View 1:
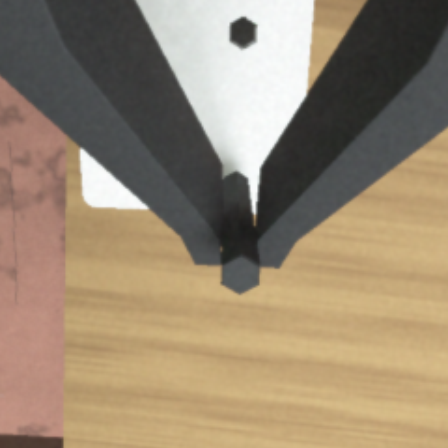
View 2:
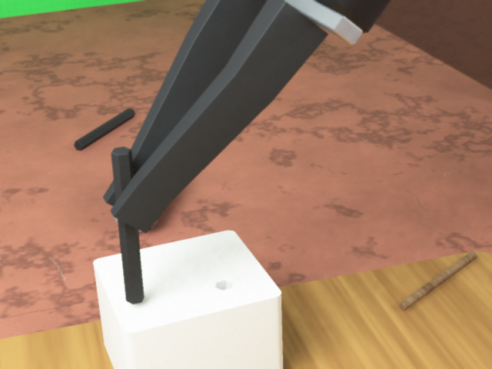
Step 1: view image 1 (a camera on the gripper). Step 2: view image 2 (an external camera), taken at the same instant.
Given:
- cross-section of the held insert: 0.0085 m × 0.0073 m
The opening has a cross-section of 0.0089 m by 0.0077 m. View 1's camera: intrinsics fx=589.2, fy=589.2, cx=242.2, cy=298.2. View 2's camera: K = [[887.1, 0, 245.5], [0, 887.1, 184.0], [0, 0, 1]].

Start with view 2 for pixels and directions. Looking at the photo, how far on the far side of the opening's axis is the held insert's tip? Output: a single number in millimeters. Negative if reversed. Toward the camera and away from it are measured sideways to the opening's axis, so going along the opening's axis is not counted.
-10.0
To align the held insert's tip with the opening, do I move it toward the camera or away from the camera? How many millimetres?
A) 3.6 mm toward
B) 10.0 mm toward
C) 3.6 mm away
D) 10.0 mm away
D
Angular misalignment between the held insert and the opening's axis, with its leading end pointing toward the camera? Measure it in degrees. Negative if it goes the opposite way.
-1.0
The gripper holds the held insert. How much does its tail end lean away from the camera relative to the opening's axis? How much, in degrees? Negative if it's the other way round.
-1.0
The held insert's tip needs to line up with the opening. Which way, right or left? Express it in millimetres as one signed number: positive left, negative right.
-40.1
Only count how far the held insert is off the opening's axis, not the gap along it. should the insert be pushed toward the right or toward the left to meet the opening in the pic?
toward the right
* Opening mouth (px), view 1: (242, 32)
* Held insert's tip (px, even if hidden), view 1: (236, 184)
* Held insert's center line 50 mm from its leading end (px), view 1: (238, 237)
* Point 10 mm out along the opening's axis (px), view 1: (242, 33)
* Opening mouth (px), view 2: (224, 284)
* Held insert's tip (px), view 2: (135, 299)
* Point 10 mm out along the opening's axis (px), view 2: (223, 266)
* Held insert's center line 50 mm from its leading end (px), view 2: (125, 199)
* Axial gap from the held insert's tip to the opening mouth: 3.0 mm
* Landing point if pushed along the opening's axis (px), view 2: (135, 305)
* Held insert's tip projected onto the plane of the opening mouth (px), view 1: (236, 181)
